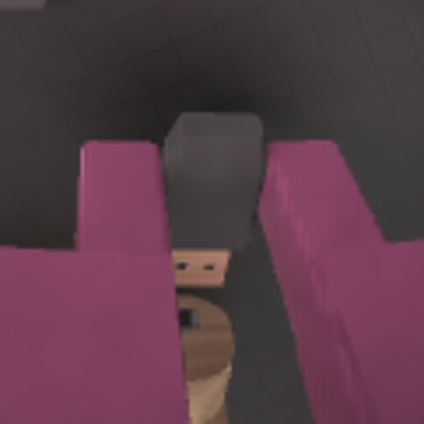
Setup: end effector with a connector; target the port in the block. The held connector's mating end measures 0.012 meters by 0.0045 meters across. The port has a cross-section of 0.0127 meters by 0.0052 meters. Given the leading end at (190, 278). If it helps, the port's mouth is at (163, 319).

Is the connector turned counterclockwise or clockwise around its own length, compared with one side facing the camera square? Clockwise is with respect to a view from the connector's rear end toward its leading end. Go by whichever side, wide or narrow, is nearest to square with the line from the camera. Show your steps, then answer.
Across its leading end, its midline runs from (159, 277) to (221, 279)
Square to the camera, that would run from (159, 273) to (221, 283)
So it's rolled about 12° counterclockwise
=> Counterclockwise
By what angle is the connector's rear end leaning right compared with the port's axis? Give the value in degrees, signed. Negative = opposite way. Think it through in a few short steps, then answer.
Leading end at (190, 278)
30 mm back along its center line: (214, 163)
If it were straight, that would be at (209, 156)
The difference has a component of 5.7 px right
At about 5.68 px/mm, that's 5.7 / 5.68 = 1.0 mm
Its rear end leans asin(1.0 / 30) = 2° that way, so its leading end points left
=> 2
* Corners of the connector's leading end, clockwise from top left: (158, 269), (220, 271), (222, 287), (159, 285)
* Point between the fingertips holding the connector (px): (208, 175)
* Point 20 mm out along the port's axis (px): (174, 248)
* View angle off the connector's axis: 45°
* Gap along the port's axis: 12.2 mm
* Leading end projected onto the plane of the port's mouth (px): (183, 321)
